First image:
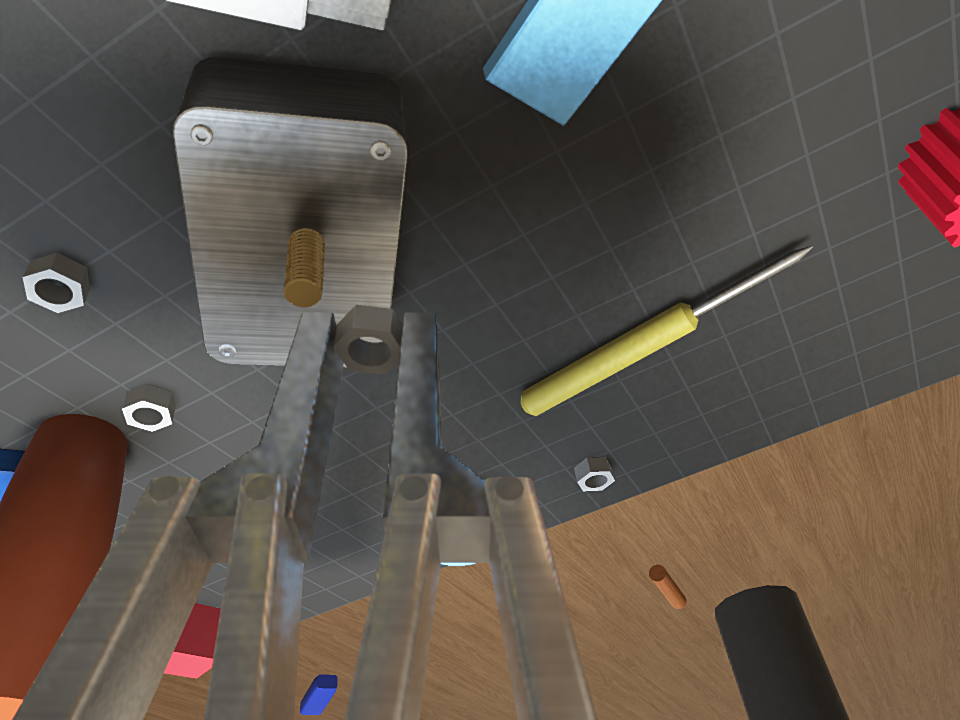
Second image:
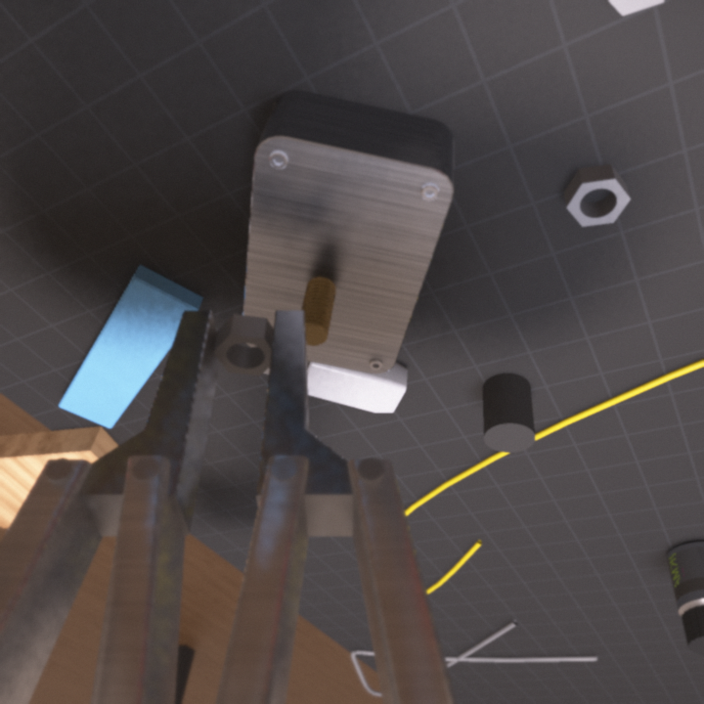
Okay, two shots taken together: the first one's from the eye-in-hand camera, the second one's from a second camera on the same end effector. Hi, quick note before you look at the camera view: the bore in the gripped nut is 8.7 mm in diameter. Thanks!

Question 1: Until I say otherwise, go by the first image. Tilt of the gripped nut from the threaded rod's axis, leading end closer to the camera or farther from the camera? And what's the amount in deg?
closer, 1°

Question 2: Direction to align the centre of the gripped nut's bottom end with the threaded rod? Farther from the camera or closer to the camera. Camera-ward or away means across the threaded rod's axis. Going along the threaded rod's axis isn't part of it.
closer

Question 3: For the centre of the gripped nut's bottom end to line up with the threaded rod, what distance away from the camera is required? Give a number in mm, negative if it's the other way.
-2.9

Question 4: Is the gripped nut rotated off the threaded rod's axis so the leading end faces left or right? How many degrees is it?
right, 6°
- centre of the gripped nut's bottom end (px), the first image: (372, 327)
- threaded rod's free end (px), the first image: (302, 294)
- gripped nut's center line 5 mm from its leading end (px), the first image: (370, 345)
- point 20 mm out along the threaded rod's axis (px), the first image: (297, 365)
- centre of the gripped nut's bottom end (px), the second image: (248, 334)
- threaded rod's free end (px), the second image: (311, 335)
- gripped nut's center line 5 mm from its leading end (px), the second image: (246, 350)
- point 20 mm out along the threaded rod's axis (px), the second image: (298, 400)
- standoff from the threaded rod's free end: 6.1 mm
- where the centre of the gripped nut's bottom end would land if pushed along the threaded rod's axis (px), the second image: (254, 316)
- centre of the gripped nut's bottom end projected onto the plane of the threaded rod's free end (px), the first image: (372, 307)
